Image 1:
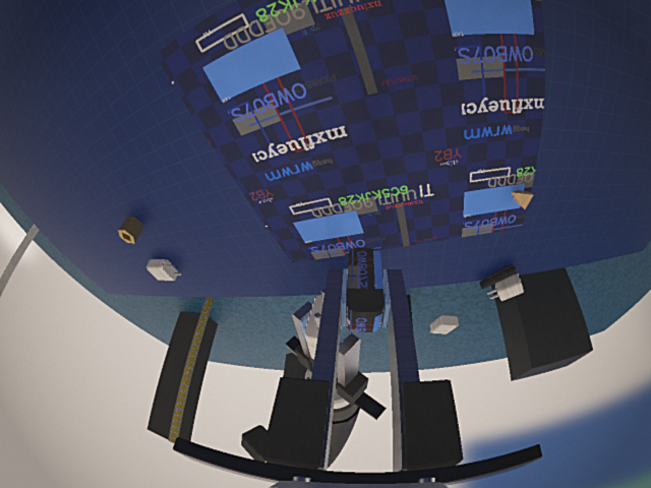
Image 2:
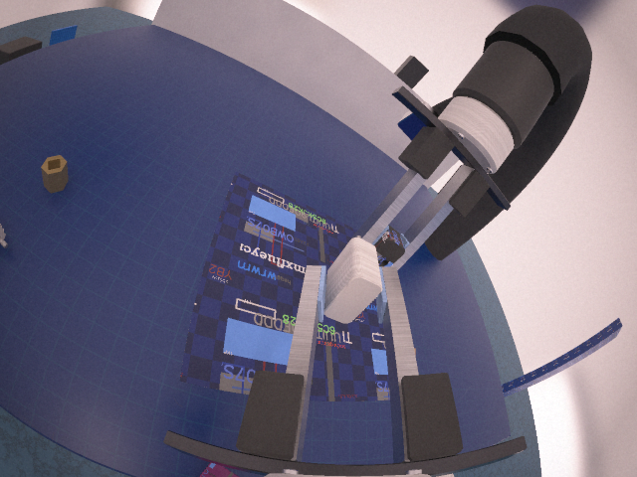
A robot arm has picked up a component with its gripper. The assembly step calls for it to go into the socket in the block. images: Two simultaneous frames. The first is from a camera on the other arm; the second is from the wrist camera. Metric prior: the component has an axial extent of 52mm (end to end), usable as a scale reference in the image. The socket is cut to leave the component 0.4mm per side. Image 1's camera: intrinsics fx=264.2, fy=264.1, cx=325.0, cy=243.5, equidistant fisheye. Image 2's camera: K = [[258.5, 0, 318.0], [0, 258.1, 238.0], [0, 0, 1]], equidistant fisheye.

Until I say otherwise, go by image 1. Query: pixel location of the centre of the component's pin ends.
(320, 302)
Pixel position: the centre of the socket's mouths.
(368, 293)
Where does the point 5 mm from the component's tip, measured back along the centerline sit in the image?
(321, 307)
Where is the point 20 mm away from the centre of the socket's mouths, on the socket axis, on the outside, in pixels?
(367, 311)
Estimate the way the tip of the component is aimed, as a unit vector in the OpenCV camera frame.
[-0.07, -0.75, -0.66]
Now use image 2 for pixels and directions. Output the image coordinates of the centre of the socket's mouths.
(376, 270)
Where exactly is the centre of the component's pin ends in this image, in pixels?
(350, 247)
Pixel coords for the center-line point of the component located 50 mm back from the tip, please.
(351, 300)
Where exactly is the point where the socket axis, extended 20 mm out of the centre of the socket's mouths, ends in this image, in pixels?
(378, 289)
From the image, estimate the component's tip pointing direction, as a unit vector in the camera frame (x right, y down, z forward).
[0.09, -0.53, 0.84]
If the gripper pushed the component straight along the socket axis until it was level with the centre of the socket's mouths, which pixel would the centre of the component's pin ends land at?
(350, 245)
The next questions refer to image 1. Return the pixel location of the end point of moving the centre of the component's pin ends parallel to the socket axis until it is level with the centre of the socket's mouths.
(320, 299)
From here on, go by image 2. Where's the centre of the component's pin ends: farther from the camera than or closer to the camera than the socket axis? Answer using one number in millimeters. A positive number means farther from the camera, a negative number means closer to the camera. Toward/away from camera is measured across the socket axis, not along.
-25.0
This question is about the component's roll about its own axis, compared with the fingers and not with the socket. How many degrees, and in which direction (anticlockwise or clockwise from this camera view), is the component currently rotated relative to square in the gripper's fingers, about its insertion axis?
30°, clockwise
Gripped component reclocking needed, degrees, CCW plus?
+30°
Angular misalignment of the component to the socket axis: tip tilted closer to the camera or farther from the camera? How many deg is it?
0 degrees
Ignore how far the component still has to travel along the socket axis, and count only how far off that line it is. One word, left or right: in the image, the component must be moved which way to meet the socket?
right
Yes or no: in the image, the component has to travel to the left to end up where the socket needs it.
No
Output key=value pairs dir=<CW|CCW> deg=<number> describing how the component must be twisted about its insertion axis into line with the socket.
dir=CW deg=8
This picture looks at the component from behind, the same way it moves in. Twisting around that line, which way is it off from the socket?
Counterclockwise.
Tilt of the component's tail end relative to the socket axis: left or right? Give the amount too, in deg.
0 degrees
